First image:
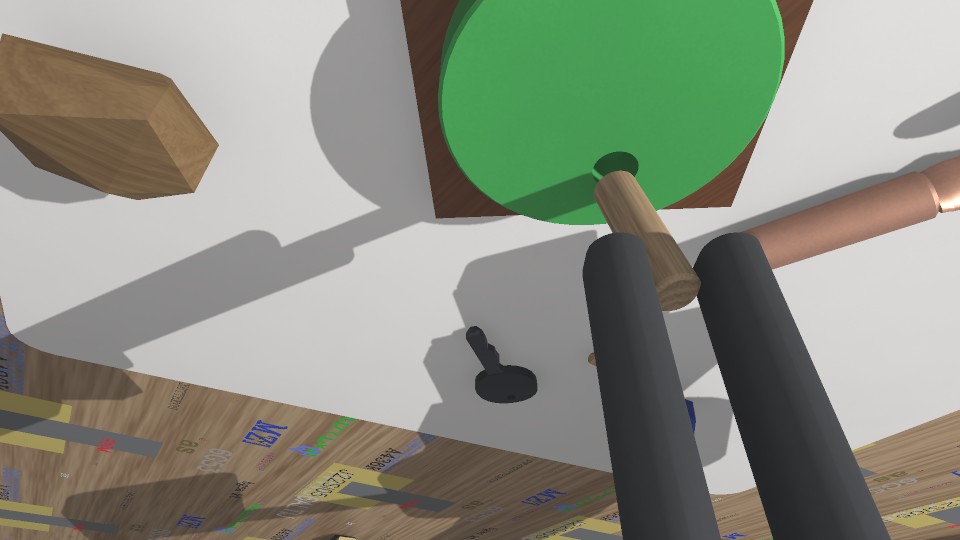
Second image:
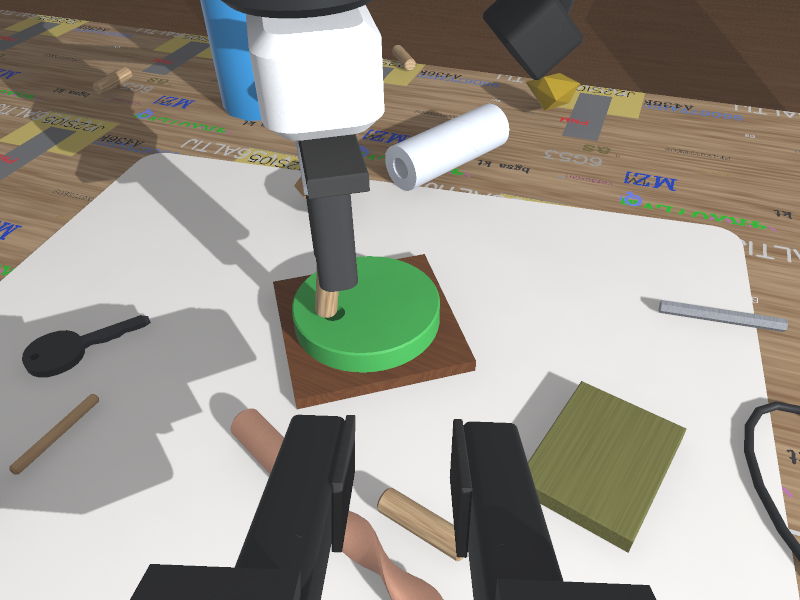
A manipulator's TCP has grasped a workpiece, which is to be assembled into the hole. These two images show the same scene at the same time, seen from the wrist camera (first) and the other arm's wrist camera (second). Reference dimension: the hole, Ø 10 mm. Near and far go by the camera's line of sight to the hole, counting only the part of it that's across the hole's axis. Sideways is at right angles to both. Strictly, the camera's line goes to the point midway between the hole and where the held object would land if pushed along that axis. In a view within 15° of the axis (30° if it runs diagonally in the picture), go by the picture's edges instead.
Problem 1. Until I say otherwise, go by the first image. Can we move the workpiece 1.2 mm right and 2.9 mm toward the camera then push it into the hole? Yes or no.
No. Tilt the workpiece's back end 11 degrees left and 3 degrees away from the camera, pivoting on its tip. Then make that move, and guide it straight in.
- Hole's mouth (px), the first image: (615, 169)
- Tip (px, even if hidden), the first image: (613, 187)
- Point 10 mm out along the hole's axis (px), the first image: (622, 201)
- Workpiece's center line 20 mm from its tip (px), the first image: (647, 245)
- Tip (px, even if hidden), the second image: (326, 310)
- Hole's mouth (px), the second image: (333, 313)
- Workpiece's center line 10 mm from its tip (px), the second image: (326, 295)
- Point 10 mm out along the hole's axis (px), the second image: (331, 295)
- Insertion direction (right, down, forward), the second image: [0.02, 0.75, 0.66]
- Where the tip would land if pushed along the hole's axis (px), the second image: (326, 313)
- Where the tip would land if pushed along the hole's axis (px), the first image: (612, 180)

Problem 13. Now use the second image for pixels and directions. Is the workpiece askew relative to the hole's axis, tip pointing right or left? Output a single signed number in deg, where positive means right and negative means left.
-7

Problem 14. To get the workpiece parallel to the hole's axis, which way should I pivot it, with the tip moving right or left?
Right

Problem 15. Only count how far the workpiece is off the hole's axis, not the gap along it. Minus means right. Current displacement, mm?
3.1 mm
